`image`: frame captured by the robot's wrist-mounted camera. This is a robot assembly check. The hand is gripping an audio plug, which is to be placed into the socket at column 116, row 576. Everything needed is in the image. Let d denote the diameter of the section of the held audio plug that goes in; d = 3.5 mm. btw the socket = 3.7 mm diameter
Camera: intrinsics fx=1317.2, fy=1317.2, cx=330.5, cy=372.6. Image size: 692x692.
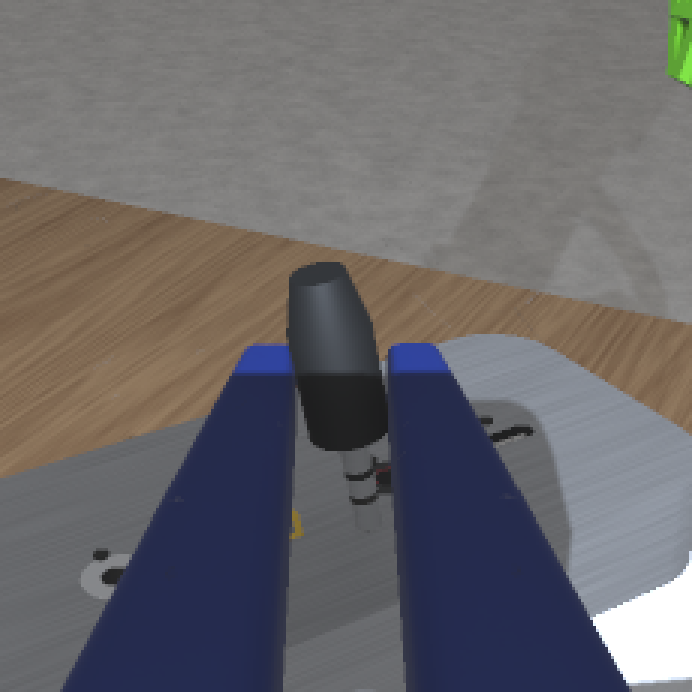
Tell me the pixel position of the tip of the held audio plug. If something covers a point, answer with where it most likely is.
(370, 526)
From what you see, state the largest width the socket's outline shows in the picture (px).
32 px
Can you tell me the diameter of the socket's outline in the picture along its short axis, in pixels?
19 px
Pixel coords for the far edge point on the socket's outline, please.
(117, 566)
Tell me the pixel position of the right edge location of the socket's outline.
(132, 575)
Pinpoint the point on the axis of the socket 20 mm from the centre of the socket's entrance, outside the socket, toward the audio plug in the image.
(100, 433)
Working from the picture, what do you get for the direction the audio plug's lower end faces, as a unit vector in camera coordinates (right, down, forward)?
[0.18, 0.87, 0.46]
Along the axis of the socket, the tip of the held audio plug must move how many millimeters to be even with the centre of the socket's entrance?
2 mm
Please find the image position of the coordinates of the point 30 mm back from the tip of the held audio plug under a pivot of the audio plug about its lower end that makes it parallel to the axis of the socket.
(370, 307)
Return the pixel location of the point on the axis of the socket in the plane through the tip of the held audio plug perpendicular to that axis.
(115, 563)
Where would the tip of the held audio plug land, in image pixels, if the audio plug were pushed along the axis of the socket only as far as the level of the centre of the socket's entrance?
(370, 538)
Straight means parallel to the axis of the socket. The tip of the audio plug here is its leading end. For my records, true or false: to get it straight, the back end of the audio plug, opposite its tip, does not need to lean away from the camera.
True
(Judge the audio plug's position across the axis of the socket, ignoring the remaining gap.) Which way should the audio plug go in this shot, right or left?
It should go left.
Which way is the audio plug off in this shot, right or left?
It's off to the right.
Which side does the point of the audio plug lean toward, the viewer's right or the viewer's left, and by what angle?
The viewer's right, 9.7°
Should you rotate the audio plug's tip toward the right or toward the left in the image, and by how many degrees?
Toward the left, 9.7°
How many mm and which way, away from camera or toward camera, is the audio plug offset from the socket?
4 mm away from the camera.
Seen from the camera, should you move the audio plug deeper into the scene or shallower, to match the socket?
Shallower
